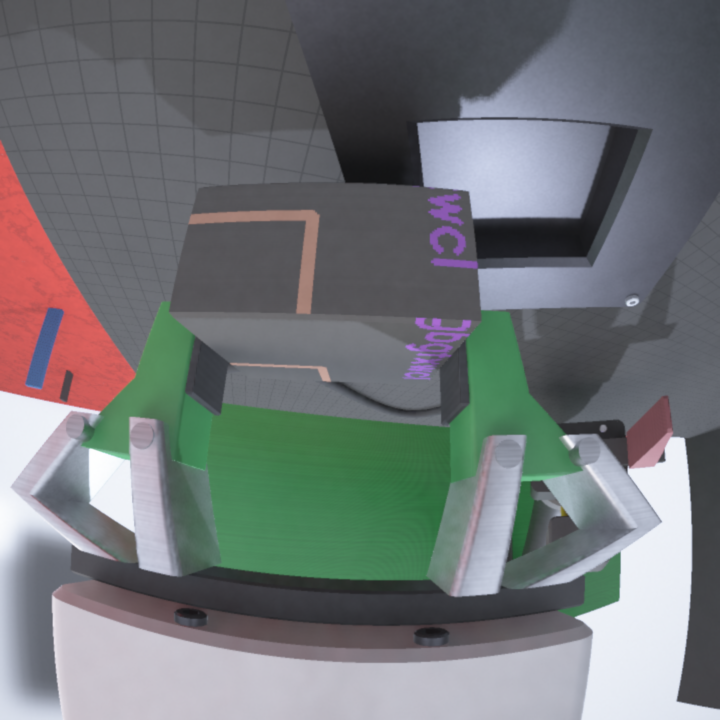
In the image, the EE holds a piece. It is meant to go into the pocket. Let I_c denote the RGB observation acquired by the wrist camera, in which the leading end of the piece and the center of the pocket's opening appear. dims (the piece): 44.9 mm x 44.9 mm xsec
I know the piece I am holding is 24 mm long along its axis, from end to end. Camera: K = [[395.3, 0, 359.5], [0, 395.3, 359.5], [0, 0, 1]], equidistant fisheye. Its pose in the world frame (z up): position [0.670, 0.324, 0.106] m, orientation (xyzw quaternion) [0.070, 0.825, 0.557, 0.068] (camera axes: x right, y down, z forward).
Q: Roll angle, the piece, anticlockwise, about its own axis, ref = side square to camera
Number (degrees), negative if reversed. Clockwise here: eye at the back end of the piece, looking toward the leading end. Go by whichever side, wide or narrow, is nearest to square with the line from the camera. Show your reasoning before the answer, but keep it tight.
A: Across its leading end, its midline runs from [236, 248] to [439, 253]
Square to the camera, that would run from [234, 244] to [438, 257]
So it's rolled about 5° anticlockwise
=> 5

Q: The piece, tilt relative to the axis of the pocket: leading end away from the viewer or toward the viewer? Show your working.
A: If it were straight, the piece would be seen about 52° from end-on
It's seen about 60° from end-on
Its back end leans 60 - 52 = 8° away from the viewer, so its leading end points toward the viewer
=> Toward

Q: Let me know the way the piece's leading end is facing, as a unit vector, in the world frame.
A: [-0.03, -0.13, -0.99]

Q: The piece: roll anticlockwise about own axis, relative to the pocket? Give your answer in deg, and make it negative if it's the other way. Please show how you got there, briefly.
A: Across its leading end, its midline runs from [236, 248] to [439, 253]
Matched to the pocket, that would run from [243, 258] to [441, 242]
So it's rolled about 12° clockwise
=> -12

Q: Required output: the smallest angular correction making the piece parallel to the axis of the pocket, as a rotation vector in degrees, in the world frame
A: [7, -2, 0]

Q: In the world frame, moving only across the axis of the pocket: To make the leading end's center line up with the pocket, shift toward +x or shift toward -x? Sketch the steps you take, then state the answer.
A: Move to the right ≈ 41.9 mm, along [-1.00, -0.03, 0.00]
Move away from the viewer ≈ 4.4 mm, along [-0.03, 1.00, 0.00]
x: 41.9 × -1.0 + 4.4 × -0.03 = -42.0 mm
=> -x

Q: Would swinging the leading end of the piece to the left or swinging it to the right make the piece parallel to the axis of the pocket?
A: Left

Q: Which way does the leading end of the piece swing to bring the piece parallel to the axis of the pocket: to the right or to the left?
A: Left

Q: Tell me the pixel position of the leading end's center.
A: [336, 248]

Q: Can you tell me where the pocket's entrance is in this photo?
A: [524, 206]

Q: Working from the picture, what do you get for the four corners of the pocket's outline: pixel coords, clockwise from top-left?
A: [418, 128], [642, 135], [587, 263], [430, 267]

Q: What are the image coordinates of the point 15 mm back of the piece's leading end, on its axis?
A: [332, 315]

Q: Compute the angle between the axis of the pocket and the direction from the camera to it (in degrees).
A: 48

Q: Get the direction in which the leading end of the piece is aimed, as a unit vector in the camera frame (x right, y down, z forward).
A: [0.04, -0.97, 0.24]

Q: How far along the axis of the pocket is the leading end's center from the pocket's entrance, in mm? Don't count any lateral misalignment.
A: 11.8 mm

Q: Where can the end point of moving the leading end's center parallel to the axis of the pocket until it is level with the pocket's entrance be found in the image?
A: [340, 208]

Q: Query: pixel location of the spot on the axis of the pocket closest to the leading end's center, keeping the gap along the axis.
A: [535, 247]
